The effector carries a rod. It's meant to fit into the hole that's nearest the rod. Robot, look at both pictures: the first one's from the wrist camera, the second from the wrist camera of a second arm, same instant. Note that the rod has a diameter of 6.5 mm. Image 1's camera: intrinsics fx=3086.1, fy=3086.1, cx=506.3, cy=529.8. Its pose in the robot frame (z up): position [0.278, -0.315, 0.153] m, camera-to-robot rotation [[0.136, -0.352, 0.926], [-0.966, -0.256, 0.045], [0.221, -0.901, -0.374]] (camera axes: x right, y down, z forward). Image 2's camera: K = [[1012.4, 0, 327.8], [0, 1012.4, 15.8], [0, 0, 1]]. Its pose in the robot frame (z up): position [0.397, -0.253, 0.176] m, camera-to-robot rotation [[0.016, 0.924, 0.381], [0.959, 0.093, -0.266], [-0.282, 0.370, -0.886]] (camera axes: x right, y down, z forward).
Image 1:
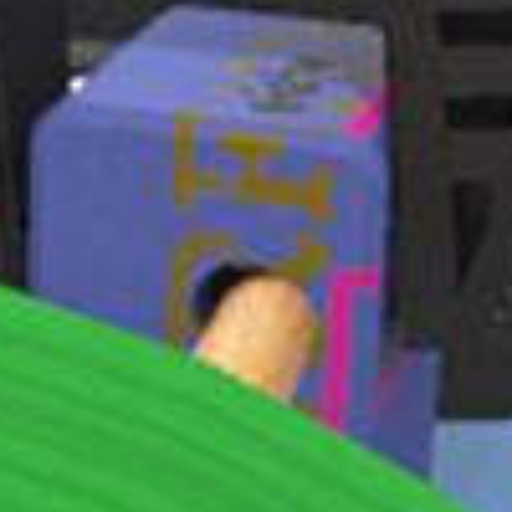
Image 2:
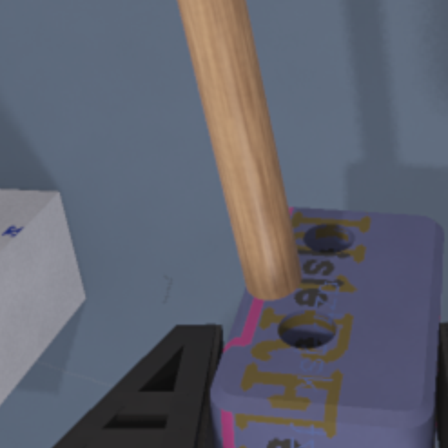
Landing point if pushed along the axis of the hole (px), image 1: (291, 292)
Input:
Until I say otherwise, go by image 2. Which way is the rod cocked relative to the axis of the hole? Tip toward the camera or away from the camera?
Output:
Away
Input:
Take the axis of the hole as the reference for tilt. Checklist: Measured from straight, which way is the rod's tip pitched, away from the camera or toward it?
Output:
The tip is pitched 6° away from the camera.
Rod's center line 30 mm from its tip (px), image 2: (224, 57)
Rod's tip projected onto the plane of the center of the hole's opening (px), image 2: (276, 336)
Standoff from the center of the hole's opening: 8.1 mm
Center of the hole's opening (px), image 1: (242, 311)
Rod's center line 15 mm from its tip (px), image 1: (244, 372)
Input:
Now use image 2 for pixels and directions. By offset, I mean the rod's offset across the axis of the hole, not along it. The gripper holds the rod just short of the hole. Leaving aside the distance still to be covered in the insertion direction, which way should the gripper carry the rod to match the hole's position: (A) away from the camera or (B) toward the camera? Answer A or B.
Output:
A
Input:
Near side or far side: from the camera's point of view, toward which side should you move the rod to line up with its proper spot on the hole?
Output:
Far side
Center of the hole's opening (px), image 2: (307, 328)
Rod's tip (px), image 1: (266, 327)
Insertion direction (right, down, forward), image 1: [0.14, -0.36, 0.92]
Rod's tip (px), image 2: (274, 279)
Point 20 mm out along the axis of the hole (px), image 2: (303, 183)
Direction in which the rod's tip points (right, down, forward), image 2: [0.14, 0.87, 0.47]
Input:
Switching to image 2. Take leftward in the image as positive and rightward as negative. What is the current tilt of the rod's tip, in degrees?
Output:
-8°
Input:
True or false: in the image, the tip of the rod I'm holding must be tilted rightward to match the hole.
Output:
False
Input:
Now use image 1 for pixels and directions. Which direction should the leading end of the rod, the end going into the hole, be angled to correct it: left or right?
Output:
right
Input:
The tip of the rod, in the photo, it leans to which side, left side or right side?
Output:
left
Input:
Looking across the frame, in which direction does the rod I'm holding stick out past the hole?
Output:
To the right.
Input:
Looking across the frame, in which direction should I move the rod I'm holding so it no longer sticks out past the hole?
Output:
To the left.
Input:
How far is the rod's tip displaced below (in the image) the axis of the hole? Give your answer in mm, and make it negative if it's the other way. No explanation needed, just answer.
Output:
-1.6
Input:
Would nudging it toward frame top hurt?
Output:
Yes
